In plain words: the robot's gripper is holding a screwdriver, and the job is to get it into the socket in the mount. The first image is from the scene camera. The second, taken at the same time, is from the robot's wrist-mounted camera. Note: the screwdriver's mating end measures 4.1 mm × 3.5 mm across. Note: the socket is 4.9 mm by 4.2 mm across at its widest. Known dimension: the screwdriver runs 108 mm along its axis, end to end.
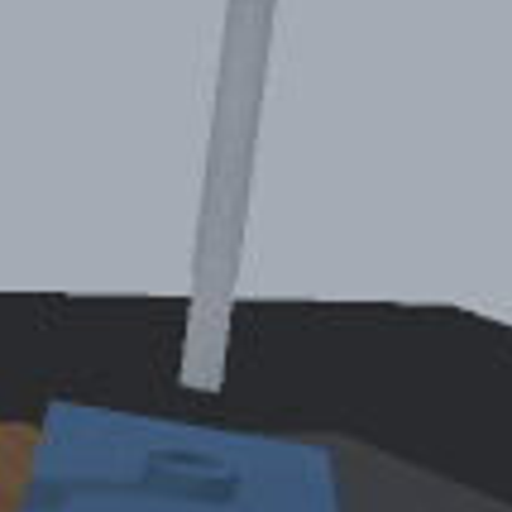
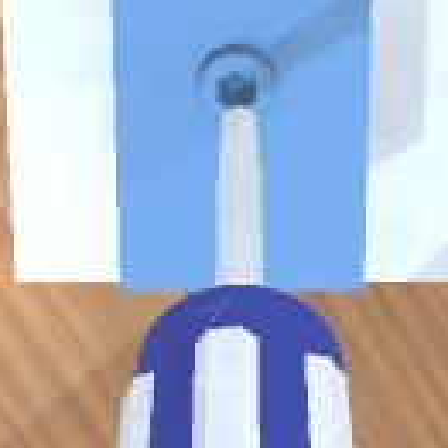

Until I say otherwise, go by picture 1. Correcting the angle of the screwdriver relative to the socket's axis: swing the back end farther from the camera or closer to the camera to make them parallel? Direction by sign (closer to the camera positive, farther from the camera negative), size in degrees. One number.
0
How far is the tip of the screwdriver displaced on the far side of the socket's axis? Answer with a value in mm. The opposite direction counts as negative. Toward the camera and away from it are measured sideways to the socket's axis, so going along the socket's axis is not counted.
0.1
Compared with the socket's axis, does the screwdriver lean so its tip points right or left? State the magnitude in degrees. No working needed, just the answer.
0°
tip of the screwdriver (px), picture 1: (199, 386)
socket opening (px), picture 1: (193, 459)
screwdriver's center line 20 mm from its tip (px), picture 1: (229, 167)
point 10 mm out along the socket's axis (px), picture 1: (208, 350)
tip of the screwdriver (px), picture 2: (239, 122)
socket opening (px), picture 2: (236, 91)
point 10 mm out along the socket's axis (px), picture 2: (236, 137)
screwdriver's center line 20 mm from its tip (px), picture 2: (239, 226)
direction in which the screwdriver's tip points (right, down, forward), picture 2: [0.00, -0.35, 0.94]
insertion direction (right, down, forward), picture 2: [0.00, -0.35, 0.94]
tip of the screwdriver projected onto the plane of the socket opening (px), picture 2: (239, 92)
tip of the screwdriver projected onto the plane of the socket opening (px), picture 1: (189, 458)
